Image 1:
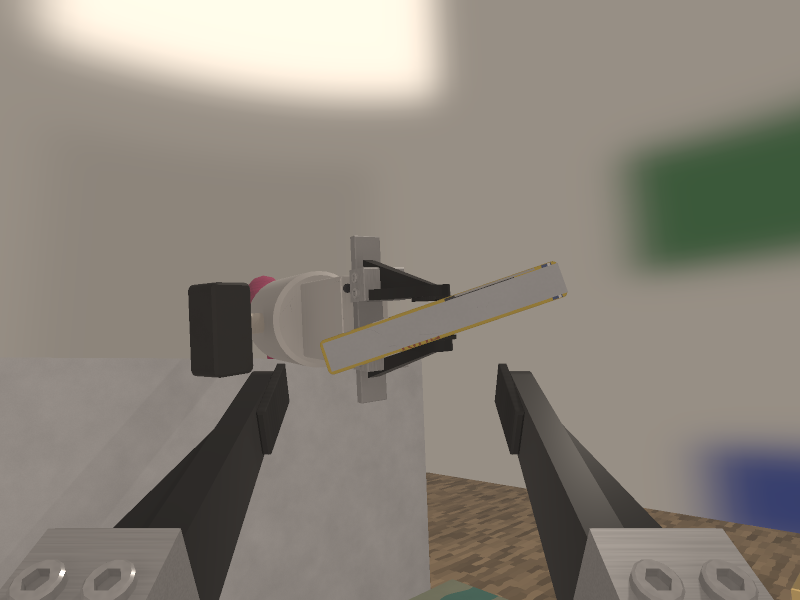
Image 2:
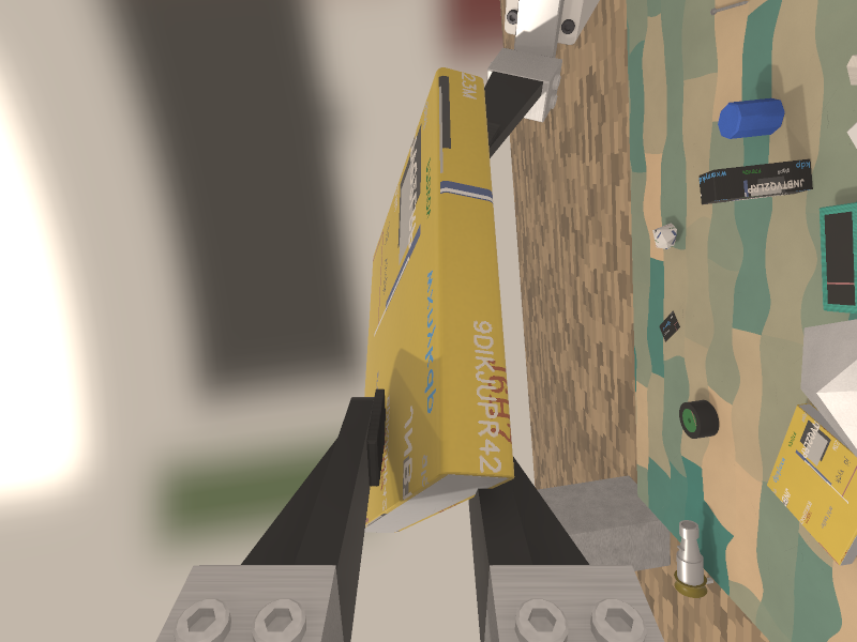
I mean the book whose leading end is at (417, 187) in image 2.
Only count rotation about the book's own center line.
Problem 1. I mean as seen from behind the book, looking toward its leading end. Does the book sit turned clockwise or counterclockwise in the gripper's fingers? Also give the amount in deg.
16 deg clockwise
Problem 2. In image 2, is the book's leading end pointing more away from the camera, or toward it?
away
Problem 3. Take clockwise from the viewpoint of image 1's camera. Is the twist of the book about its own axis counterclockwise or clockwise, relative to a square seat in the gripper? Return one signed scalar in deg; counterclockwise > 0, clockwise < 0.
16
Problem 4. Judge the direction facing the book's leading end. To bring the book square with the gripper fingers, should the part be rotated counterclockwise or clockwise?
clockwise
